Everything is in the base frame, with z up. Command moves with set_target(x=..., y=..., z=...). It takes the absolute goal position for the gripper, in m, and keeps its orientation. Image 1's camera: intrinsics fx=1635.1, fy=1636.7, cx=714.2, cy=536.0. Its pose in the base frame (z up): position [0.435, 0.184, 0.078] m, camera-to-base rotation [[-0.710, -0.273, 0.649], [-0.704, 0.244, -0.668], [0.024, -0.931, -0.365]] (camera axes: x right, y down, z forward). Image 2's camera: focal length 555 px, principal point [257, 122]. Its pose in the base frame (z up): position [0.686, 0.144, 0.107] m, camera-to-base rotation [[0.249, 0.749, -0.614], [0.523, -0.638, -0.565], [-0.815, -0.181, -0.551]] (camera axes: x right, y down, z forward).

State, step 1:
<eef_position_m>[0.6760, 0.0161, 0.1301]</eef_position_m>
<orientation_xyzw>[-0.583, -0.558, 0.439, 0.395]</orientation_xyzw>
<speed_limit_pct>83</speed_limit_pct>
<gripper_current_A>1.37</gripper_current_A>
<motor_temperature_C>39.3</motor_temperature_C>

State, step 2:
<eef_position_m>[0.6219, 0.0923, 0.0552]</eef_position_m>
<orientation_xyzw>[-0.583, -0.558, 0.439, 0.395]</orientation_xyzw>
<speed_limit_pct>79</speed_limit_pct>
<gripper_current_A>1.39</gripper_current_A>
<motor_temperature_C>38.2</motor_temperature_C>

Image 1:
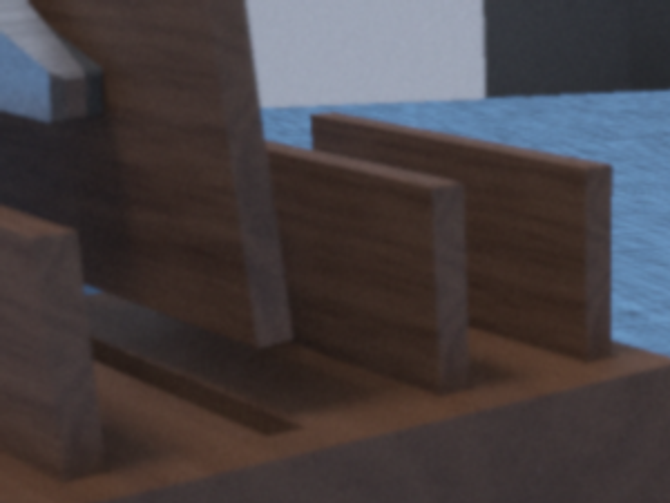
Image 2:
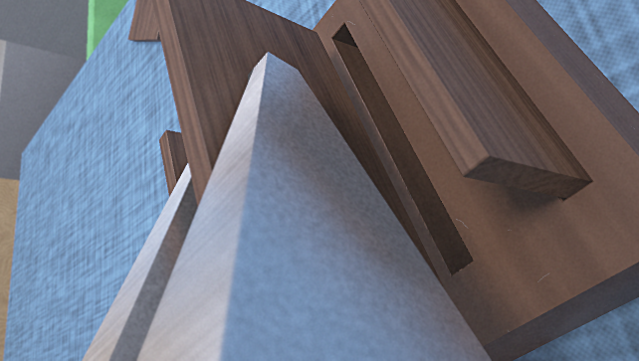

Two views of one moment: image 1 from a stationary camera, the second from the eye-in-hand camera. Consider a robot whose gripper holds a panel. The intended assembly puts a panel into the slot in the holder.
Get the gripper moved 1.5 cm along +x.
set_target(x=0.6369, y=0.0923, z=0.0552)
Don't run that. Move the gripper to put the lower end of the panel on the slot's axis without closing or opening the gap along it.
set_target(x=0.6177, y=0.0940, z=0.0552)
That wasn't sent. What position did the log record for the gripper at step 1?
[0.6760, 0.0161, 0.1301]
